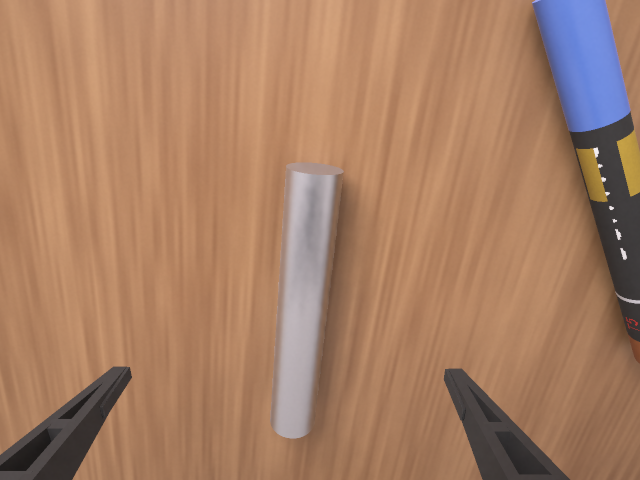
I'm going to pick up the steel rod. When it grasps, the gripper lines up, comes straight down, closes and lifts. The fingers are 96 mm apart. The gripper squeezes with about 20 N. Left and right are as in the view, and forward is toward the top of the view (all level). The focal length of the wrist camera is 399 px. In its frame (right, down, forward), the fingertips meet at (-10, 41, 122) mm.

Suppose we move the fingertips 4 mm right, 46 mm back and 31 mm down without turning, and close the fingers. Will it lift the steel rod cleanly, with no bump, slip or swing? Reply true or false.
true

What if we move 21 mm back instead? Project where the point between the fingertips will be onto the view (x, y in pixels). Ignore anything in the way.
(289, 425)

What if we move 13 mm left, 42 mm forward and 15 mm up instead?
(219, 269)
